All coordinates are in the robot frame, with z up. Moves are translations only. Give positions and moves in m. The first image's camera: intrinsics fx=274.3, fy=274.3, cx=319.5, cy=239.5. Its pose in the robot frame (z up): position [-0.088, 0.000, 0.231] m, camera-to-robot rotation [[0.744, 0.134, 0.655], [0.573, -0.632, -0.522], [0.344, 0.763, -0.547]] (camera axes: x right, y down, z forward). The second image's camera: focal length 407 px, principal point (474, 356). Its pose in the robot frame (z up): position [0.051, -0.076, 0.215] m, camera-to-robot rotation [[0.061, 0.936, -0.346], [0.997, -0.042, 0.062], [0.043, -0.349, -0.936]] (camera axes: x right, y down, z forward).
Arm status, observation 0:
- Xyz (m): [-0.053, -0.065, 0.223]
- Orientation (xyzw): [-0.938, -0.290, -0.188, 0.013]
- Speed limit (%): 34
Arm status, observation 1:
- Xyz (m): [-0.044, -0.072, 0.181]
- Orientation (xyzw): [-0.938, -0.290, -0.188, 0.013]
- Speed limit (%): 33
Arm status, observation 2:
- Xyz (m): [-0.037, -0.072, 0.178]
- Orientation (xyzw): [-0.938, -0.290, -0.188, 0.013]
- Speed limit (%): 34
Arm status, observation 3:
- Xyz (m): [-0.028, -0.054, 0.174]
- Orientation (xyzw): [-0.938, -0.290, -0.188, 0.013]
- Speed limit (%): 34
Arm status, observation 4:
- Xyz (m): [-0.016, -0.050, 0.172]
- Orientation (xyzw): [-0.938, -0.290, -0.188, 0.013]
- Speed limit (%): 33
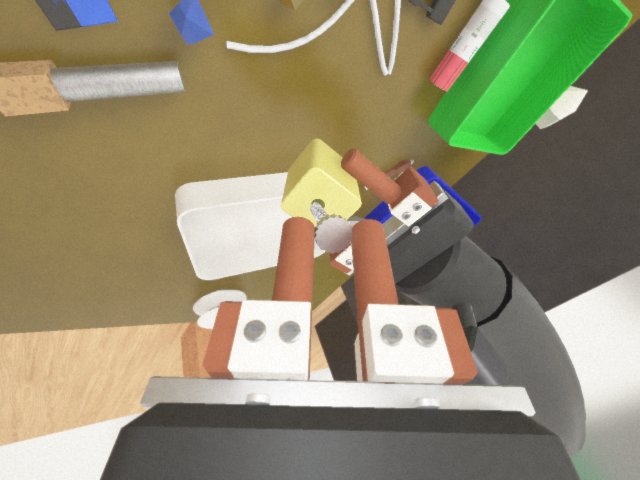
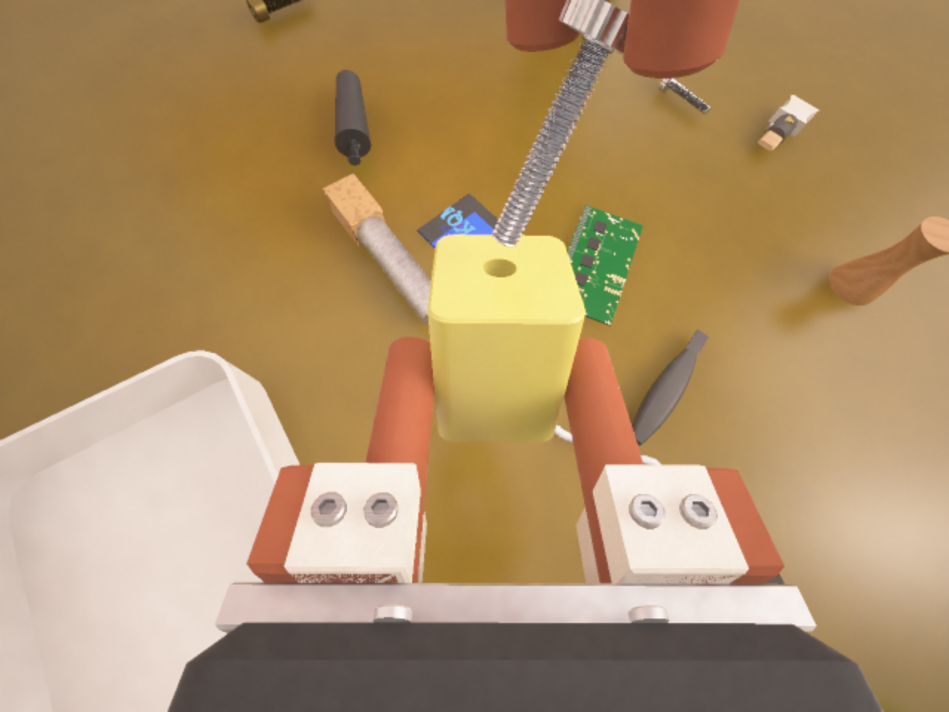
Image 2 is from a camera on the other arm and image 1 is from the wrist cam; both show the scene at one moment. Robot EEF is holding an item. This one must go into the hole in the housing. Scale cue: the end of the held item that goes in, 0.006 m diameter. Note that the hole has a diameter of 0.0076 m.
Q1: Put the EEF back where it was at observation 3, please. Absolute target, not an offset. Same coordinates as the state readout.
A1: [-0.028, -0.054, 0.174]
